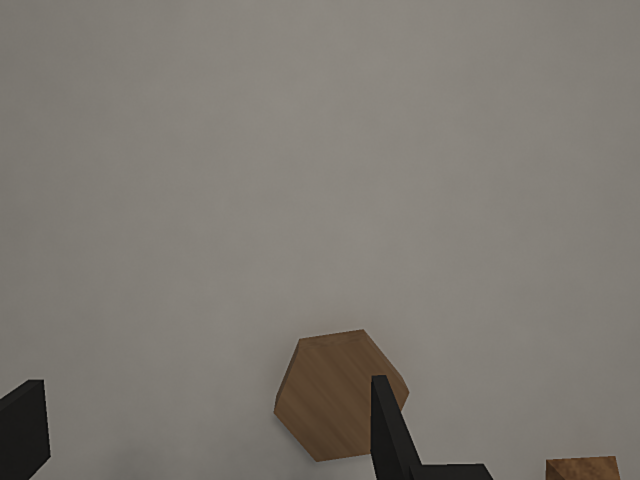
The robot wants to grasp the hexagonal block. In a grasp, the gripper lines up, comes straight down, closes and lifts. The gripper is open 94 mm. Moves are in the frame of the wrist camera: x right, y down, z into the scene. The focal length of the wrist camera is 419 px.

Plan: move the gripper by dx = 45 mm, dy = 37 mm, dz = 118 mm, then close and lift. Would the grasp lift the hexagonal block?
Yes.

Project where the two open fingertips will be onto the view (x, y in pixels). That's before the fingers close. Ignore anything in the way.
[261, 395] and [424, 392]

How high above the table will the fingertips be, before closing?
8 mm
